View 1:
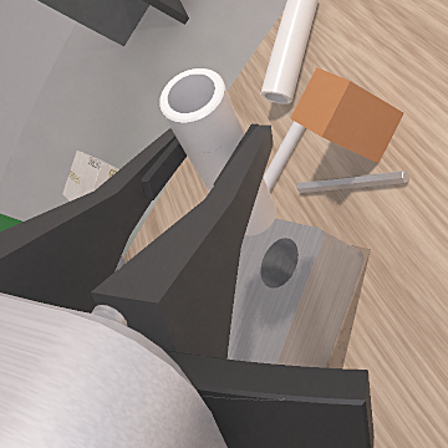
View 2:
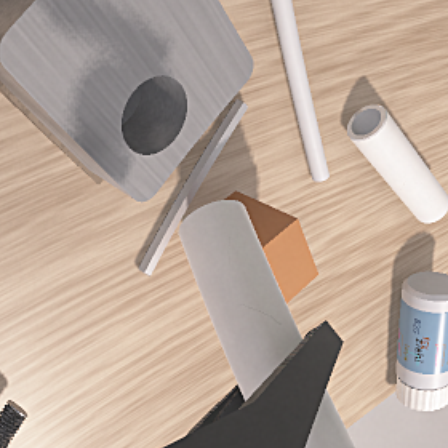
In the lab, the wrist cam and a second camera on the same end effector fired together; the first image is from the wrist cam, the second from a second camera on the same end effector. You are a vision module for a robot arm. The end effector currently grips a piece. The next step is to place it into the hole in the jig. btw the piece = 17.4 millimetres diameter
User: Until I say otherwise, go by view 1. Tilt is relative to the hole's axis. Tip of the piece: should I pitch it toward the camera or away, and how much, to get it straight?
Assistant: Toward, 30°
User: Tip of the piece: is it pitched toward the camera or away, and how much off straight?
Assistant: Away, 30°
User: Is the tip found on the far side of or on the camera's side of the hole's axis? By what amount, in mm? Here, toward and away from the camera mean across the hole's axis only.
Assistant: Camera's side, 12.8 mm
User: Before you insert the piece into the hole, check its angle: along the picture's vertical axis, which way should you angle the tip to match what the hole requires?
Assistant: Up
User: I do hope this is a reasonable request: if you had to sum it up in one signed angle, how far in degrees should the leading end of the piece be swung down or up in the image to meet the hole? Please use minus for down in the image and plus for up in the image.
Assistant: +15°
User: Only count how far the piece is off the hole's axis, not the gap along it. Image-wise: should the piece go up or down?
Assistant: Down
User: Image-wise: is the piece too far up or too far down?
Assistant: Too far up
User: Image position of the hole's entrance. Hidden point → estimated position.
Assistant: (278, 262)
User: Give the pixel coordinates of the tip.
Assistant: (251, 212)
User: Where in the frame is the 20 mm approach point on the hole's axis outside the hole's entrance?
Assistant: (241, 244)
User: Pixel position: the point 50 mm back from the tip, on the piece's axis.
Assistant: (207, 126)
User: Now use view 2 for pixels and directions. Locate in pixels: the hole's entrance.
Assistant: (155, 115)
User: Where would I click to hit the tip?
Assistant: (212, 222)
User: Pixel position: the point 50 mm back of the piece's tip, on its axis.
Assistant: (293, 412)
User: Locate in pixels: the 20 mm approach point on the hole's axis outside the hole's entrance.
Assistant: (200, 137)
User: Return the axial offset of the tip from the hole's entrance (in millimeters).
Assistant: 30.6 mm
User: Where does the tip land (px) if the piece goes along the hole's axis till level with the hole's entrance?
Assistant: (142, 180)
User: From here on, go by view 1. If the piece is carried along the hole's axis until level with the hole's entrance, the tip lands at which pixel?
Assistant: (311, 244)
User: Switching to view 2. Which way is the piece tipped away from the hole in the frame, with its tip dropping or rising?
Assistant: rising
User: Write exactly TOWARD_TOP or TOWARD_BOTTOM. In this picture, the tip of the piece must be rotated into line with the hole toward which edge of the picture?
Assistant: TOWARD_BOTTOM
